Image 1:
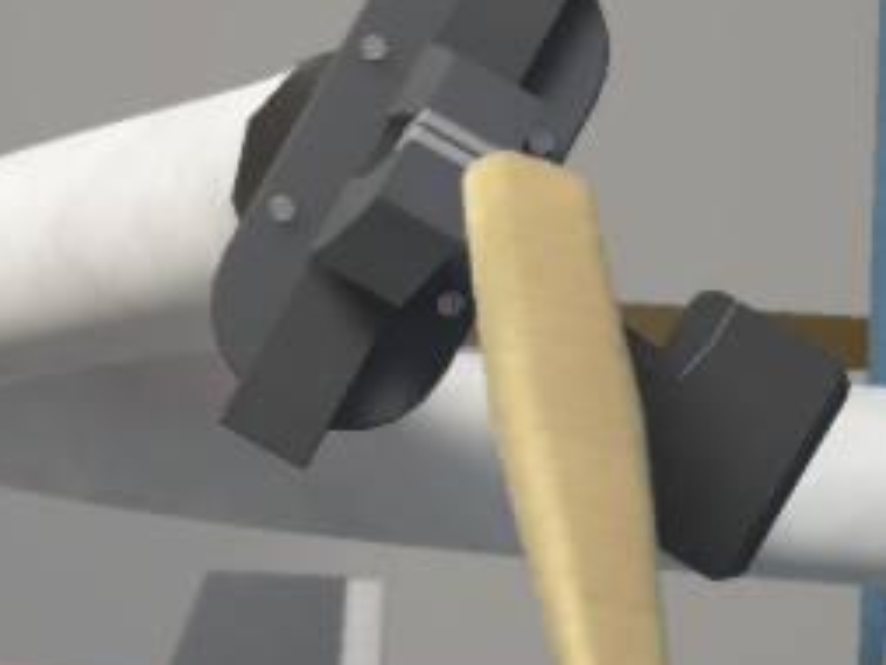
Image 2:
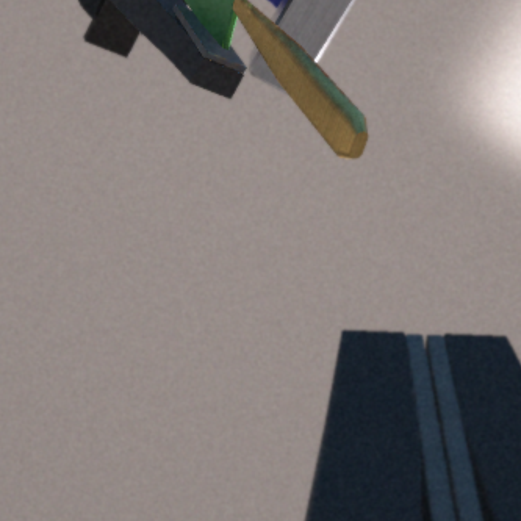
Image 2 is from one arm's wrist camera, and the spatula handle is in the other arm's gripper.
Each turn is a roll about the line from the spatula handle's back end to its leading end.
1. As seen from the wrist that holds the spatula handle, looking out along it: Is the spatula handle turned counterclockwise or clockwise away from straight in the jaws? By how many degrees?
clockwise, 16°

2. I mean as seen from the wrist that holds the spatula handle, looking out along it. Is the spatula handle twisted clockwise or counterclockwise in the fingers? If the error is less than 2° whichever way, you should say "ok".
clockwise

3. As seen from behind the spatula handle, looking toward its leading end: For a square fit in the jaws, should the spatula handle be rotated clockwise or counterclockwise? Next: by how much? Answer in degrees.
counterclockwise, 16°

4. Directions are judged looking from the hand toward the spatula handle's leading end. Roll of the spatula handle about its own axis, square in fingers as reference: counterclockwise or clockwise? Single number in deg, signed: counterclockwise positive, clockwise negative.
-16
